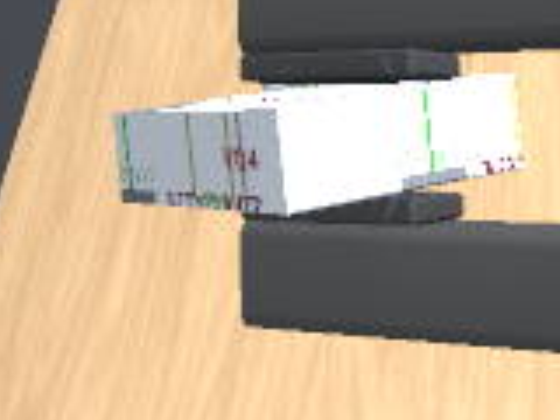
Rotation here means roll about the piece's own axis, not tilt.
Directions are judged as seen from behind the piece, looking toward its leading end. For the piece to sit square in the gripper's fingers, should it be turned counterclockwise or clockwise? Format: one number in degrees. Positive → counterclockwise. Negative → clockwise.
-7
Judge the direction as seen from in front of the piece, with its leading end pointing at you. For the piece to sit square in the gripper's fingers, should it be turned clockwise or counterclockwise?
counterclockwise
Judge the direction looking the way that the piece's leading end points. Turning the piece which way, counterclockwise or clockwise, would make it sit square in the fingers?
clockwise
